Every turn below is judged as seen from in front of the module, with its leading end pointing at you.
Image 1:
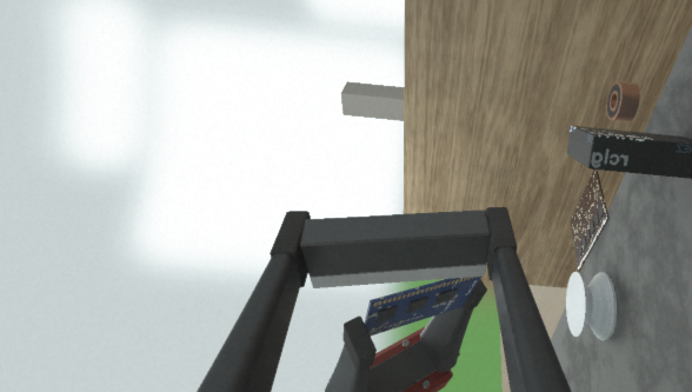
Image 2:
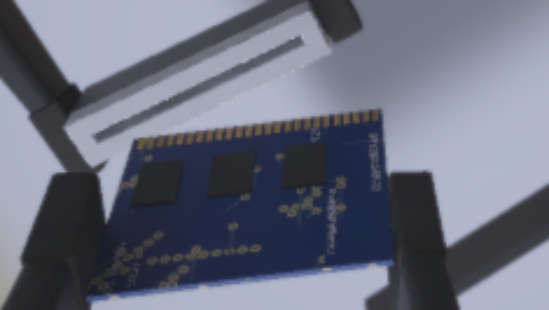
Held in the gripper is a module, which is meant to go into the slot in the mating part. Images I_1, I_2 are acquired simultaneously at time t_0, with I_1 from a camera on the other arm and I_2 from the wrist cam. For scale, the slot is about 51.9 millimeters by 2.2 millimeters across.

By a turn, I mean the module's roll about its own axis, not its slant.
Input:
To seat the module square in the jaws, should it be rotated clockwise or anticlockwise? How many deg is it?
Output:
10° anticlockwise

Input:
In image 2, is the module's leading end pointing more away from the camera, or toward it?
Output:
away

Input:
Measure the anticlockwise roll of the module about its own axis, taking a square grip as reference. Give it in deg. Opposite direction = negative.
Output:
-10
